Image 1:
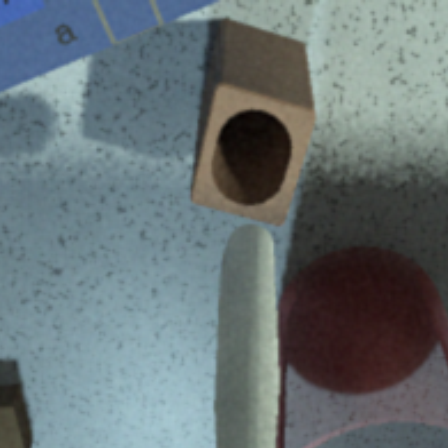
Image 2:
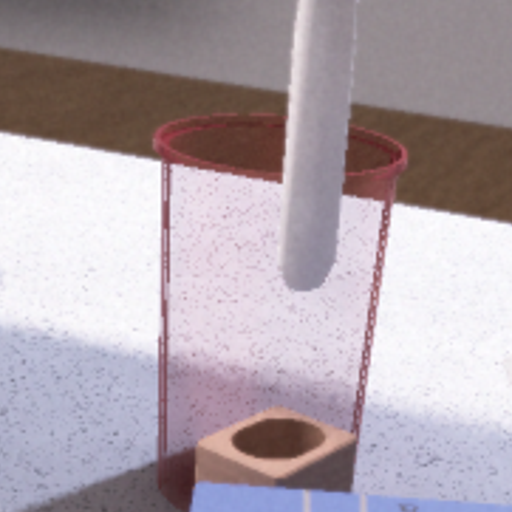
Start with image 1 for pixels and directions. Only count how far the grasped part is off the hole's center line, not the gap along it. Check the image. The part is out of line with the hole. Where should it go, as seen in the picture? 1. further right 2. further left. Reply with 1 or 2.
1
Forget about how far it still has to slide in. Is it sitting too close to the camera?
No
